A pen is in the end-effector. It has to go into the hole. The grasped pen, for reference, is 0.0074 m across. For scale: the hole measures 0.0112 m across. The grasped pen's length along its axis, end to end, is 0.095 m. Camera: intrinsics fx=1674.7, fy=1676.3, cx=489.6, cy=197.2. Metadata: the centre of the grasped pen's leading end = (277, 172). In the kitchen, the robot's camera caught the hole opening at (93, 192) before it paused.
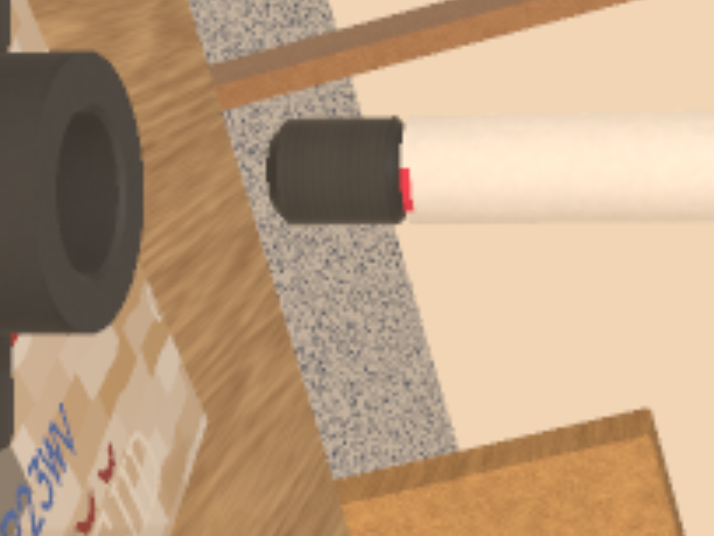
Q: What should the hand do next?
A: Shift the pen 5.5 mm toward the viewer. Then guide it straight in.
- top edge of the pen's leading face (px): (277, 133)
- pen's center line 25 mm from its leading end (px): (637, 167)
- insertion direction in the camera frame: [-0.99, 0.01, 0.16]
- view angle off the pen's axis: 74 deg
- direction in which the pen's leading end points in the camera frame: [-0.99, 0.01, 0.16]
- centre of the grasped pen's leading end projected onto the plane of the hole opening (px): (123, 173)
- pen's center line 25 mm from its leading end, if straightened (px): (637, 168)
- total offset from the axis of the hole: 5.7 mm
